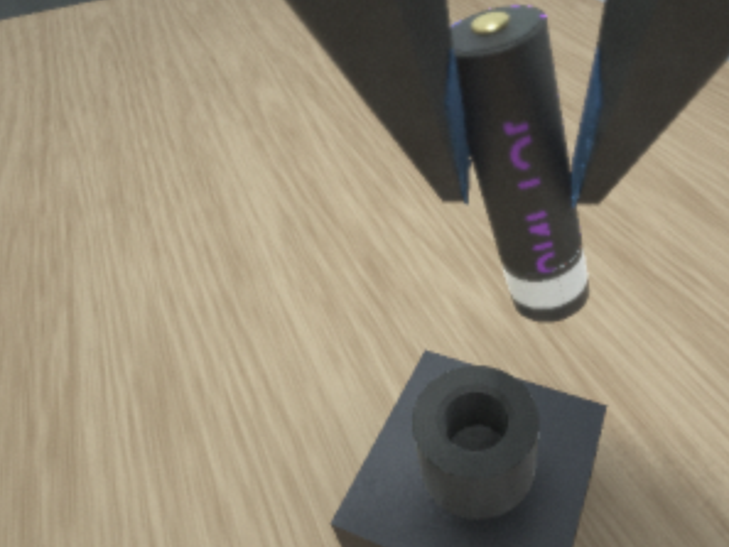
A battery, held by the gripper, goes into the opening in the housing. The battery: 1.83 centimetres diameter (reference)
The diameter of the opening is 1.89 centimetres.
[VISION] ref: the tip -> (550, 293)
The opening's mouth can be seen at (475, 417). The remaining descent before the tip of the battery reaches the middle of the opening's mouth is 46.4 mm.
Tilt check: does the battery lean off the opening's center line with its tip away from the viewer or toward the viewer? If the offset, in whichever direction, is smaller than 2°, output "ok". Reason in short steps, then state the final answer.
If it were straight, the battery would be seen about 43° from end-on
It's seen about 44° from end-on
Its upper end leans 44 - 43 = 1° away from the viewer, so its tip points toward the viewer
Answer: ok

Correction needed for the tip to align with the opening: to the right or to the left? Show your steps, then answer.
Tip at (550, 293), opening at (475, 417)
Gap along the axis ≈ 46.4 mm
Pushed straight in, it lands at (541, 402)
Its miss has a component of 65.9 px to the right
Scale that way ≈ 3.5 px/mm
Offset = 65.9 / 3.5 = 18.8 mm
Answer: Left

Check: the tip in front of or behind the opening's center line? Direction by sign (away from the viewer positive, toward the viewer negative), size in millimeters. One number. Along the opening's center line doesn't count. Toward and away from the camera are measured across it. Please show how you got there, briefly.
Tip at (550, 293), opening at (475, 417)
Gap along the axis ≈ 46.4 mm
Pushed straight in, it lands at (541, 402)
Its miss has a component of 17.5 px away from the viewer
Scale that way ≈ 3.08 px/mm
Offset = 17.5 / 3.08 = 5.7 mm
Answer: +5.7
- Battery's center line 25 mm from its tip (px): (532, 212)
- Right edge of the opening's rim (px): (508, 418)
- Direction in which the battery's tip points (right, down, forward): [0.25, 0.73, 0.64]
